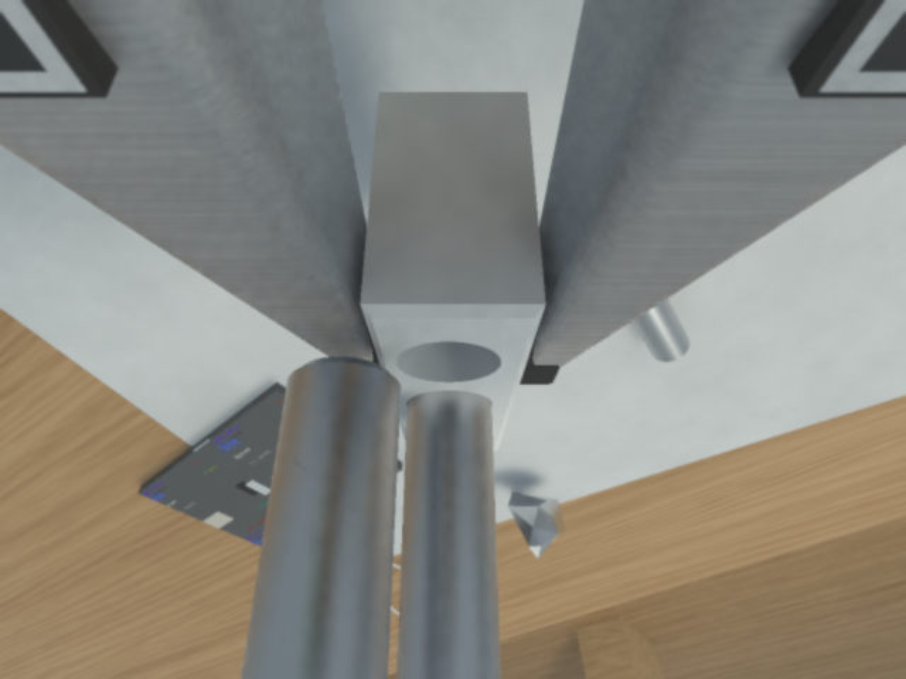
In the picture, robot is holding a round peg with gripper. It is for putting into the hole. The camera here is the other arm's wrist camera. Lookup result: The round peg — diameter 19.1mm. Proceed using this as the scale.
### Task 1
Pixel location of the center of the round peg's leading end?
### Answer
[346, 375]

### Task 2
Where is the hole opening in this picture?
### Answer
[448, 363]

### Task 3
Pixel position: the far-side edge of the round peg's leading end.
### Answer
[349, 391]

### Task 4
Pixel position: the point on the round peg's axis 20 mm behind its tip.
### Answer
[334, 493]

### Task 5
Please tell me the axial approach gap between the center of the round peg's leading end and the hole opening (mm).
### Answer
3.9

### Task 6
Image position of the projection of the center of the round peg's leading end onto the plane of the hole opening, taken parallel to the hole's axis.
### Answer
[348, 355]

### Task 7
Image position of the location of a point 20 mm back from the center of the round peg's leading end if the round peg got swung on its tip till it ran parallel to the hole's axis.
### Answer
[335, 494]

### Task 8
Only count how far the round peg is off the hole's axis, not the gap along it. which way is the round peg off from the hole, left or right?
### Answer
left

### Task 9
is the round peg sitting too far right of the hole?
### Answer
no

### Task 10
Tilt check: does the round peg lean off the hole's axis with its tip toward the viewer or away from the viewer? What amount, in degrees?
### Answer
3° away

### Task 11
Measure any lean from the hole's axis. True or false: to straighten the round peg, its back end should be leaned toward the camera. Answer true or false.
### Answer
false

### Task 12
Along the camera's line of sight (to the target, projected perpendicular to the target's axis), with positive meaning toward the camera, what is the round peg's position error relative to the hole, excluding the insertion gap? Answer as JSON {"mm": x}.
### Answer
{"mm": 2.1}

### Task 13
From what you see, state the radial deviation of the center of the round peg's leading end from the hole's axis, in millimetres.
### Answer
18.2
